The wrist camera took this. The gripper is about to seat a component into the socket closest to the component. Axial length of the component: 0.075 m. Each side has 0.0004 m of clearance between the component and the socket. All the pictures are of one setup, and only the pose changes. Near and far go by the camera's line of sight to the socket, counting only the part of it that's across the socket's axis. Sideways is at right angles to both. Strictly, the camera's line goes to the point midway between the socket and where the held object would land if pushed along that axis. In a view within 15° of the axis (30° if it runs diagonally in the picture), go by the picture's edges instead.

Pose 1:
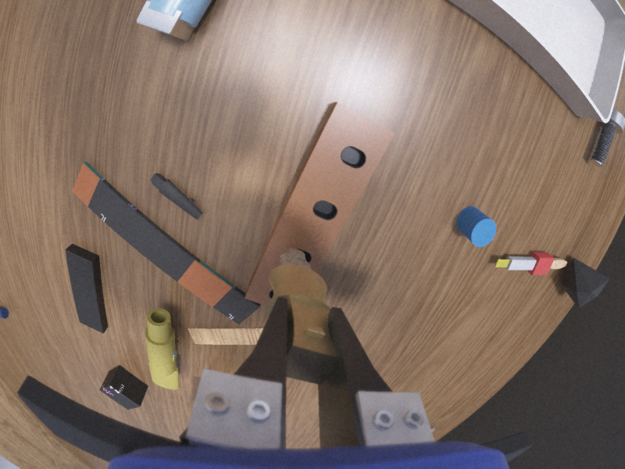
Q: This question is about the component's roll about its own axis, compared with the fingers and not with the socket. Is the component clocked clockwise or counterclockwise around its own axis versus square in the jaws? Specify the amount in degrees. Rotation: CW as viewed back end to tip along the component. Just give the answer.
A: clockwise, 11°

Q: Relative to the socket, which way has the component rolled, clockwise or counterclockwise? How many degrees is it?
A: clockwise, 1°

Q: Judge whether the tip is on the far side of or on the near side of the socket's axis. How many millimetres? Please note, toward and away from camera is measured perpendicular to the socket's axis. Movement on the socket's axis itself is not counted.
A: near side, 2 mm
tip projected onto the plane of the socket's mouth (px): [295, 253]

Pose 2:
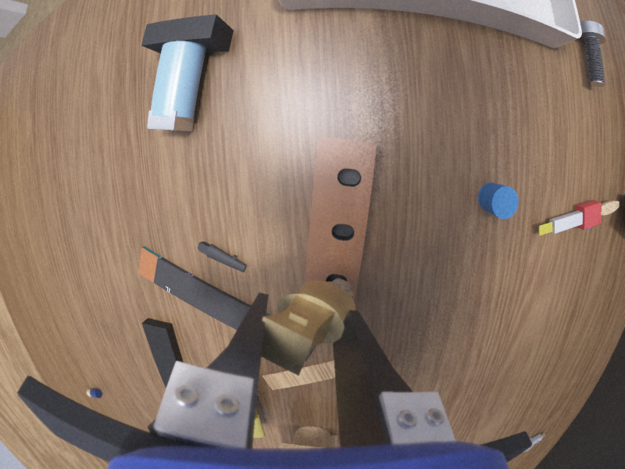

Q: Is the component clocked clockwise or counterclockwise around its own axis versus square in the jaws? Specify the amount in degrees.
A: clockwise, 4°

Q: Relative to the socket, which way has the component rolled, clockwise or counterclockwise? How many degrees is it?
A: clockwise, 11°

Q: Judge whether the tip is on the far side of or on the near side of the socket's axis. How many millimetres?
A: near side, 3 mm
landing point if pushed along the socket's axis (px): [342, 277]

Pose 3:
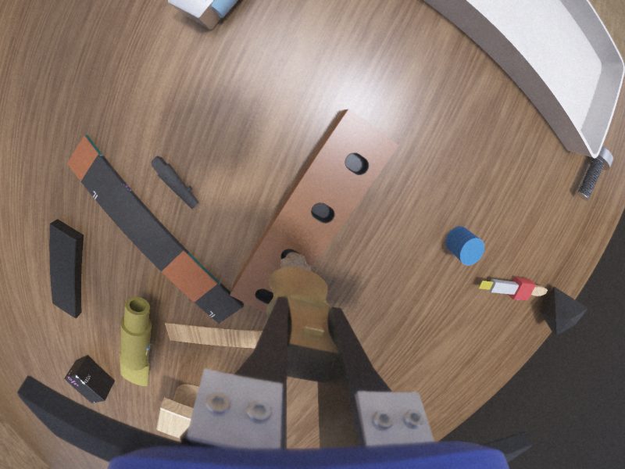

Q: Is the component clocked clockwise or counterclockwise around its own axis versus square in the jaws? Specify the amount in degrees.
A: clockwise, 5°

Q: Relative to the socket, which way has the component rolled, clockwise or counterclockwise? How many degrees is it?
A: counterclockwise, 12°

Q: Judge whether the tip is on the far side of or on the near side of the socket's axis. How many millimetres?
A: 0 mm
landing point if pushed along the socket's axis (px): [295, 258]

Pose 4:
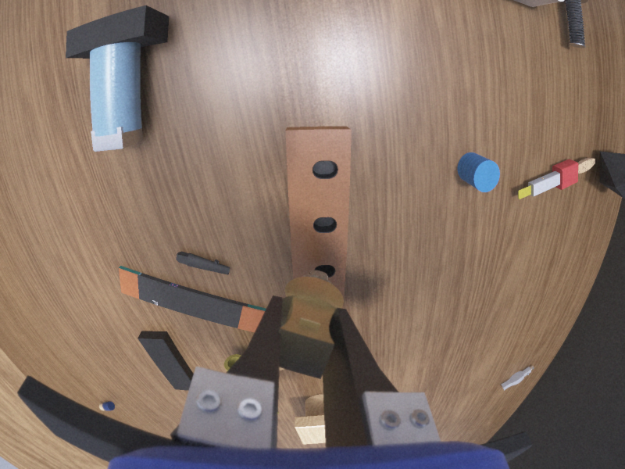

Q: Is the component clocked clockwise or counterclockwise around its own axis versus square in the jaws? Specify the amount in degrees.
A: clockwise, 2°

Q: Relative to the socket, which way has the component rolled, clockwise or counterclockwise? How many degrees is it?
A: clockwise, 17°

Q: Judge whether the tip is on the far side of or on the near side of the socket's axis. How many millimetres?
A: near side, 3 mm
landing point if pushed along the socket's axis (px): [317, 267]

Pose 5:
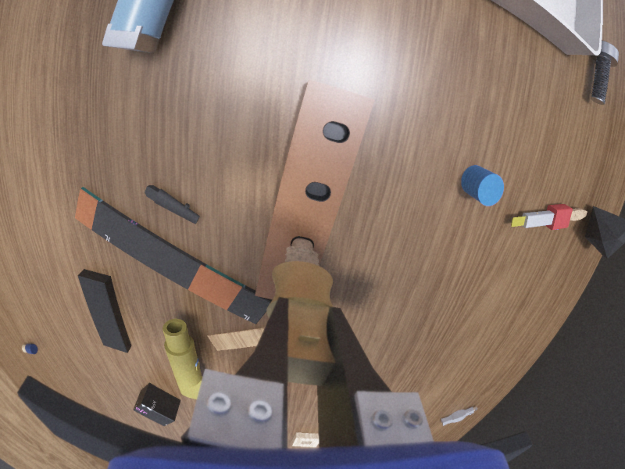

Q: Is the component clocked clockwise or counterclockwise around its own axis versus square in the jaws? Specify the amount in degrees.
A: 0°

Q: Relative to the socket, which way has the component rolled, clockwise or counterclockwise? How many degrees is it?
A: 0°

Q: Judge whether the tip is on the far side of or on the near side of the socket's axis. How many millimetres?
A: 0 mm
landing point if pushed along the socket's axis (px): [302, 244]

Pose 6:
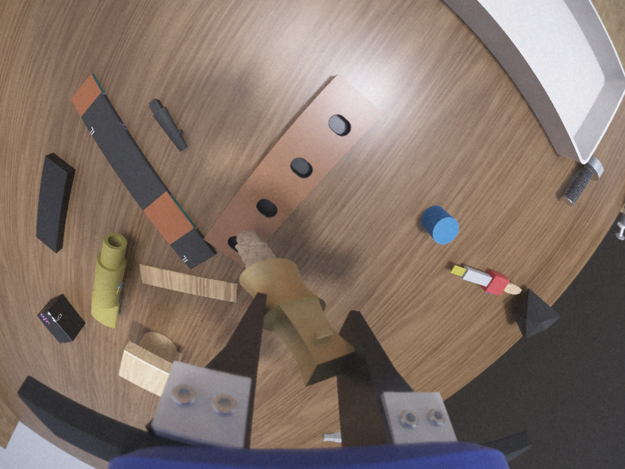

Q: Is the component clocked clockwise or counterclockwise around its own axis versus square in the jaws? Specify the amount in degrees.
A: 0°

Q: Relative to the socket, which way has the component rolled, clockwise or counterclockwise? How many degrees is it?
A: counterclockwise, 25°

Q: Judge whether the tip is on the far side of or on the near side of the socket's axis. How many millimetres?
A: far side, 8 mm
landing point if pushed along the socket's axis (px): [253, 218]

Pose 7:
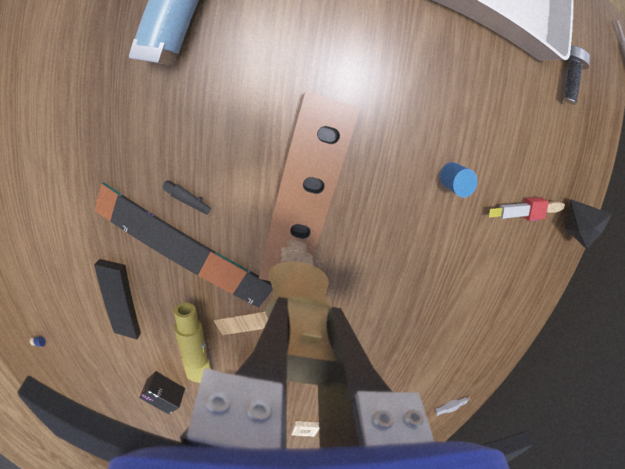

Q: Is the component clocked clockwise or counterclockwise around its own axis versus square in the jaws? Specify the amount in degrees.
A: clockwise, 4°

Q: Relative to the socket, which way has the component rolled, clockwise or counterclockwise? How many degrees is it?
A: clockwise, 4°

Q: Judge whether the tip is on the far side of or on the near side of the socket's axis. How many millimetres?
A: near side, 3 mm
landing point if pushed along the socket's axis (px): [296, 226]

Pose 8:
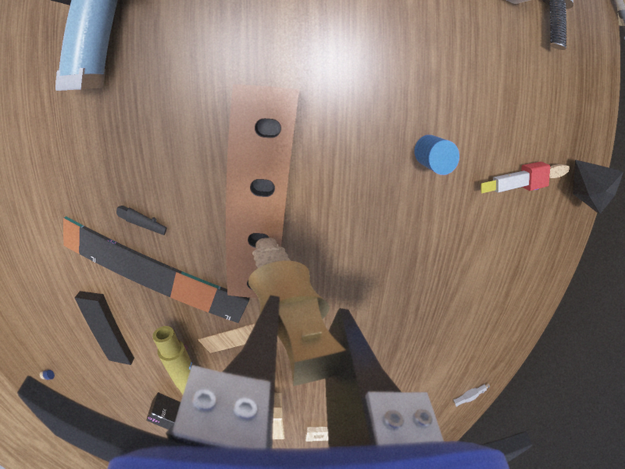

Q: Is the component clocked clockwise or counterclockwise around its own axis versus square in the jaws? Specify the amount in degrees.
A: counterclockwise, 12°

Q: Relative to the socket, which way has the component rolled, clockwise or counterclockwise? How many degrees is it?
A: counterclockwise, 3°

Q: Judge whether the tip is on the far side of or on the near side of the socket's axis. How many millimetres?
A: near side, 3 mm
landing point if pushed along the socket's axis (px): [267, 237]
